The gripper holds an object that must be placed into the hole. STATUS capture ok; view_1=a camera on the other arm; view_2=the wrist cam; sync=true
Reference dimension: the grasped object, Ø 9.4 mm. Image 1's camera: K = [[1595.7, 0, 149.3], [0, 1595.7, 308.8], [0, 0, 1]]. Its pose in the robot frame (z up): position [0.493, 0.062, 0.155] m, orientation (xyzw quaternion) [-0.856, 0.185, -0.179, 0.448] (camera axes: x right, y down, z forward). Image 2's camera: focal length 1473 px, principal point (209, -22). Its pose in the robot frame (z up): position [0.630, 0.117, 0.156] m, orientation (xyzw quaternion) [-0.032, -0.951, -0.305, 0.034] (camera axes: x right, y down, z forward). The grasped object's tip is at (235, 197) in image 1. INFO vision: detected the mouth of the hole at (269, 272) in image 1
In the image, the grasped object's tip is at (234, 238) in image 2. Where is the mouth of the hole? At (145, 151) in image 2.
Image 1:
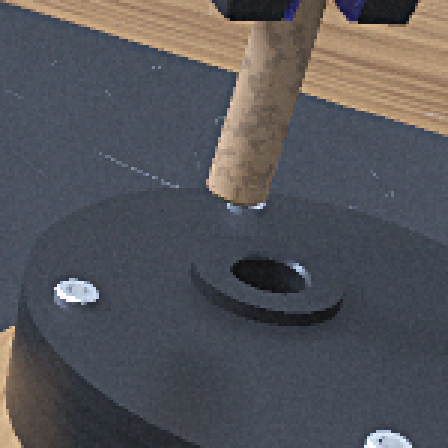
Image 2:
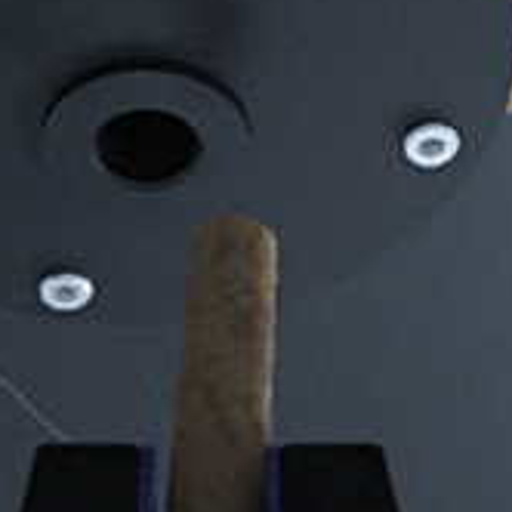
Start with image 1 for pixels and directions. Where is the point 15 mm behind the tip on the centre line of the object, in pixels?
(262, 105)
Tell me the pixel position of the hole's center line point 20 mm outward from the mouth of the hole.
(297, 159)
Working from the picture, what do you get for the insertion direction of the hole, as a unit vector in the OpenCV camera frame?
[-0.18, 0.86, 0.48]
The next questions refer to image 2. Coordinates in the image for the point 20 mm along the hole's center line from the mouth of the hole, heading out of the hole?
(143, 281)
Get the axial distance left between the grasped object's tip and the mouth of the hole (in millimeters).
14.1
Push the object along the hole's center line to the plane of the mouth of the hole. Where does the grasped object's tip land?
(230, 148)
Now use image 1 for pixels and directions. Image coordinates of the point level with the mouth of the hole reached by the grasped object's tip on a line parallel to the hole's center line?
(216, 277)
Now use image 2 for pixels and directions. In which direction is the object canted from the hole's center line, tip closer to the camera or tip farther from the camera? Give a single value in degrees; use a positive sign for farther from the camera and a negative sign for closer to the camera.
-1.2
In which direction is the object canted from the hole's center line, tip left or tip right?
right
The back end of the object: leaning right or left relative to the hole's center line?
left
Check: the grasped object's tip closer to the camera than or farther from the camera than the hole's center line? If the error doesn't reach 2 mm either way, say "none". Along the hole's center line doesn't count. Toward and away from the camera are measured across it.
none
